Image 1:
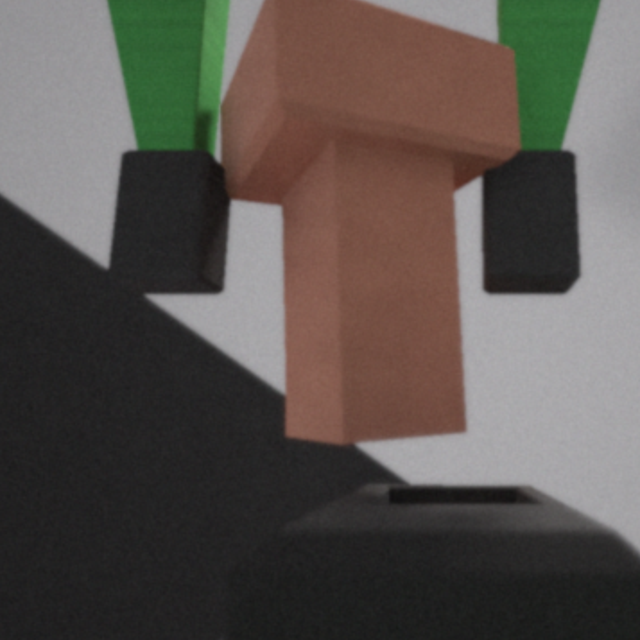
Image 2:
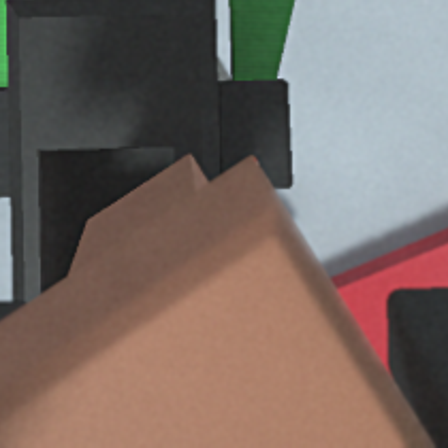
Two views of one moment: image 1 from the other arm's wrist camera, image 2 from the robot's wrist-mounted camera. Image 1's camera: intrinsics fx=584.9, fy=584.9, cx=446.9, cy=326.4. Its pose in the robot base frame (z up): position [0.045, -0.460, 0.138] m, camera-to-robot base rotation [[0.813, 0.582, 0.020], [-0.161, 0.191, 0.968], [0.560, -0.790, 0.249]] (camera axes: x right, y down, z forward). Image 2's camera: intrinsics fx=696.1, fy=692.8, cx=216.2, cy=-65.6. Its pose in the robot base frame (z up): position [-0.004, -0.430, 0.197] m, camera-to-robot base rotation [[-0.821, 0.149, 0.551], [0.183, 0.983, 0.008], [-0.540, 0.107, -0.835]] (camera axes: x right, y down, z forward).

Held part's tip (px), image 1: (370,434)
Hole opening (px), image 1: (453,494)
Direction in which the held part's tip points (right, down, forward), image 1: [0.05, 0.99, -0.11]
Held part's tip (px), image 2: (183,258)
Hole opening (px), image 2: (109,237)
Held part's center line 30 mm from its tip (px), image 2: (194,431)
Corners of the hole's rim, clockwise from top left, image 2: (40,151), (173,147), (177,324), (43,328)
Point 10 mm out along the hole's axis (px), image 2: (95,280)
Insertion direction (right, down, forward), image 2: [-0.02, 0.00, 1.00]
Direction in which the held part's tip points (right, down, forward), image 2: [-0.07, 0.08, 0.99]
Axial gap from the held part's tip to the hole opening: 6.2 mm
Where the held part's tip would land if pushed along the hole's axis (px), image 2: (185,233)
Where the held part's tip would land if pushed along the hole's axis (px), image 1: (368,494)

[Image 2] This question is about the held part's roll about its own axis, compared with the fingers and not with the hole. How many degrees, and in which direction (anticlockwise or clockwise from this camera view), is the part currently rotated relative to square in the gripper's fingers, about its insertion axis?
30.9°, anticlockwise

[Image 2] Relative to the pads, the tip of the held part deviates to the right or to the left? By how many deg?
Left, 2.9°

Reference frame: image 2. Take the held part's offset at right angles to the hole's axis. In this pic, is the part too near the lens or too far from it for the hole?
Too near

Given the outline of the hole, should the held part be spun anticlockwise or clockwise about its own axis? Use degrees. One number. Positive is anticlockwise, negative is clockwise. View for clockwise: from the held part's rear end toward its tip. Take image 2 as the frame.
-30.8

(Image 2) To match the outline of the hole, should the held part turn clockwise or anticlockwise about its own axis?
Clockwise

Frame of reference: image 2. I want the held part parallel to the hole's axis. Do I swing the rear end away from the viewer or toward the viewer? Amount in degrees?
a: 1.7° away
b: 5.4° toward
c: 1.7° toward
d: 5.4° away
d

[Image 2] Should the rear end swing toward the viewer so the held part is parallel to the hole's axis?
No

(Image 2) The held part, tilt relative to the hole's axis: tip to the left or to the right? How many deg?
Left, 1.9°

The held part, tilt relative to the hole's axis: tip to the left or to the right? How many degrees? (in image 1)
Right, 3.2°

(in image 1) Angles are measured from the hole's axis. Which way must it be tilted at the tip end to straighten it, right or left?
left
